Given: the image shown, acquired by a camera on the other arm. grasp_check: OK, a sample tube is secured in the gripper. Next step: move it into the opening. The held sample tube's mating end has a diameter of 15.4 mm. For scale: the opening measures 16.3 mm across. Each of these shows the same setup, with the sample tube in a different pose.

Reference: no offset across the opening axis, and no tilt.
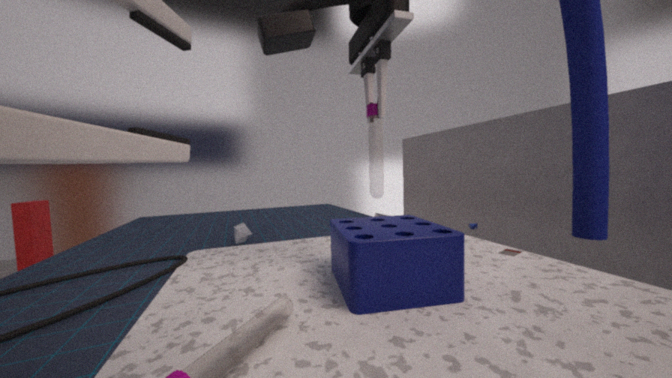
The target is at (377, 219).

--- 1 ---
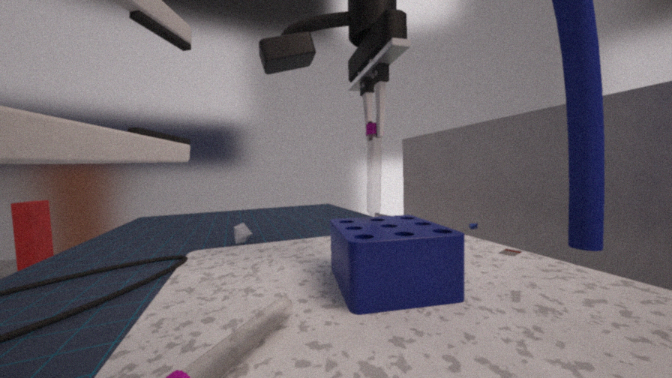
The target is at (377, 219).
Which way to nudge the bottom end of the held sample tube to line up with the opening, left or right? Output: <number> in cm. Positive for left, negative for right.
-0.41
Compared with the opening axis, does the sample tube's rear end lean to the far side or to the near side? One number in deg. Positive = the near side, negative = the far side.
-3
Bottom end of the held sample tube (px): (373, 215)
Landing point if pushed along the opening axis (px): (373, 219)
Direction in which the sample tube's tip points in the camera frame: [-0.01, 1.00, 0.01]
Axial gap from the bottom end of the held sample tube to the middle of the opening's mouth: 0.47 cm

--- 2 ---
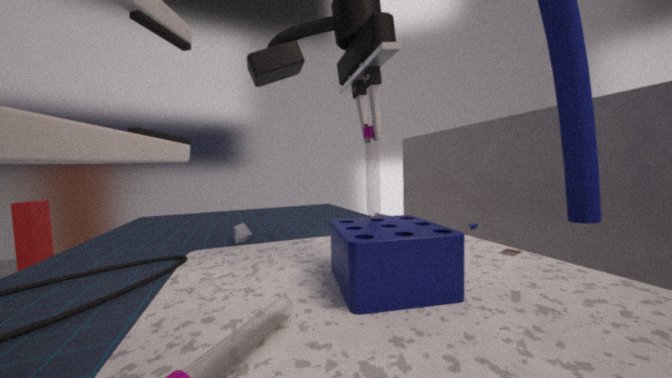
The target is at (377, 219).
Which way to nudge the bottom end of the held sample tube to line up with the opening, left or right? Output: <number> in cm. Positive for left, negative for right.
-0.38
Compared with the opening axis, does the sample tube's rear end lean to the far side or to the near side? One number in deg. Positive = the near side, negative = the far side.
1
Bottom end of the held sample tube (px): (373, 216)
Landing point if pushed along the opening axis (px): (374, 218)
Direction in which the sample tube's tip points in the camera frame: [0.03, 1.00, 0.07]
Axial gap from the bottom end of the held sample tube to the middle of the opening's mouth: 0.21 cm

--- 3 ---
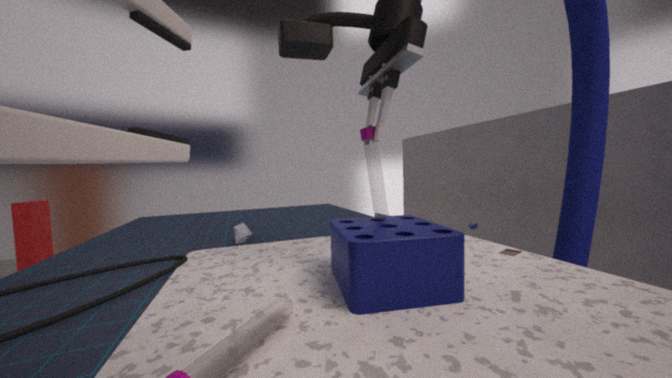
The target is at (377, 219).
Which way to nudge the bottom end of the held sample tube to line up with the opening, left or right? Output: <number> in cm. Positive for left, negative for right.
0.52
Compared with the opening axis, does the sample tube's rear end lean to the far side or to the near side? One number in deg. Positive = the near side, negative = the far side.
-1
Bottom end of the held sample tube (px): (382, 220)
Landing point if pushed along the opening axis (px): (382, 220)
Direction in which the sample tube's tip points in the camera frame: [0.15, 0.99, 0.01]
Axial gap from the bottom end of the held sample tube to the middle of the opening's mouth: 0.03 cm

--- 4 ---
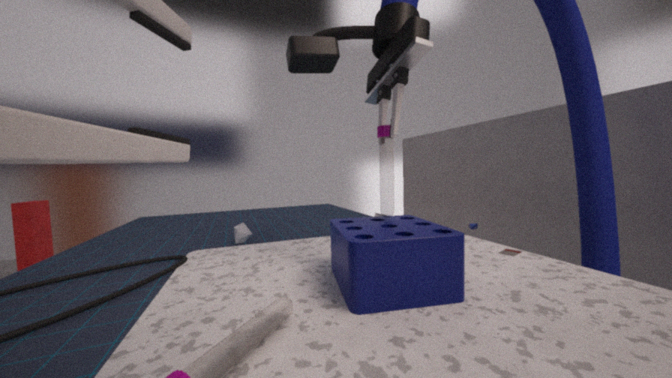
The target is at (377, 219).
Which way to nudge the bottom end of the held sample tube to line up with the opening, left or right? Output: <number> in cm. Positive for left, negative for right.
1.10
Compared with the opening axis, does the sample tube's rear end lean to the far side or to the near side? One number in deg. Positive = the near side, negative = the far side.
0
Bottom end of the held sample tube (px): (387, 217)
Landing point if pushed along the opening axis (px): (387, 218)
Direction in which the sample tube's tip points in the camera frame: [0.03, 1.00, 0.06]
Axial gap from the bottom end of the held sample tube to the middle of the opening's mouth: 0.19 cm

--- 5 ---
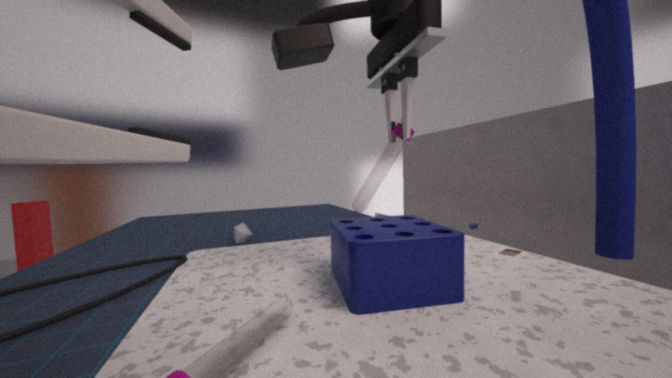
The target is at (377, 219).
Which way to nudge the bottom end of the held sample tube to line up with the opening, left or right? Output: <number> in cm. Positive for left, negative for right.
-2.32
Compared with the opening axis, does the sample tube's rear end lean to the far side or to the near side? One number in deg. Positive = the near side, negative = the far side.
5
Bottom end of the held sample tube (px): (355, 211)
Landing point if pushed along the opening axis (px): (355, 221)
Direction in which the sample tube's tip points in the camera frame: [-0.49, 0.85, 0.19]
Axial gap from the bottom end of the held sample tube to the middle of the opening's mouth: 1.15 cm

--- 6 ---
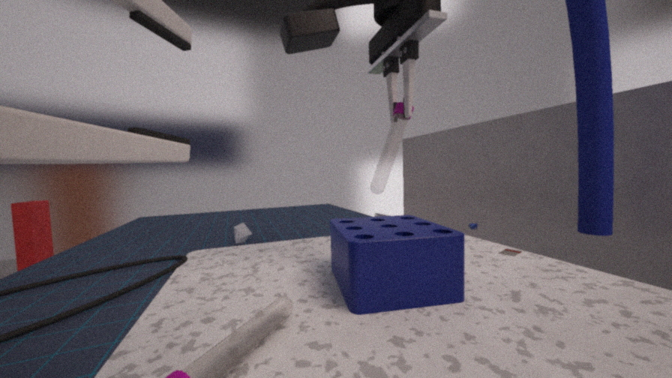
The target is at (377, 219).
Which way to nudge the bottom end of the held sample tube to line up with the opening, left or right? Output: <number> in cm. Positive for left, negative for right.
-0.18
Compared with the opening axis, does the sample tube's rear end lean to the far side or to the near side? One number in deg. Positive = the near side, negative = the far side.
-7
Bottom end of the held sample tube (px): (375, 193)
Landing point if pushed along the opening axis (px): (375, 220)
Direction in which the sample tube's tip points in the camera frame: [-0.32, 0.95, -0.01]
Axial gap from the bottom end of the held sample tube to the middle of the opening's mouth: 2.91 cm

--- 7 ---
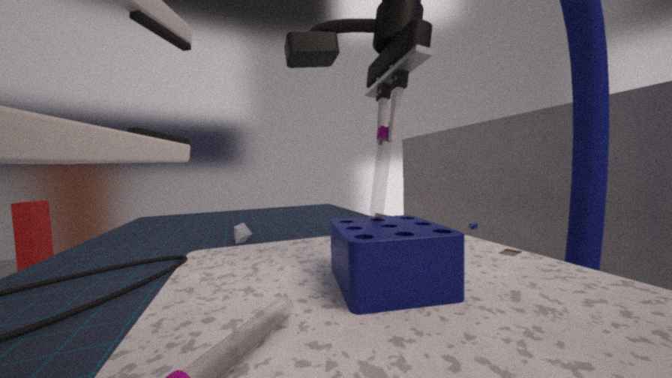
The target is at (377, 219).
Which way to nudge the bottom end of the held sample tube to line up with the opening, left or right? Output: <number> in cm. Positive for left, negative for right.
-0.14
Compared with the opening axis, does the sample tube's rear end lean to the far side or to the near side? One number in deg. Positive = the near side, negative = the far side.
-5
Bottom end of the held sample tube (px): (376, 218)
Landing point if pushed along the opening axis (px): (376, 219)
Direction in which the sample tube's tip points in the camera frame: [-0.11, 0.99, 0.00]
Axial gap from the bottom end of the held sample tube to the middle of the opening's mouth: 0.12 cm
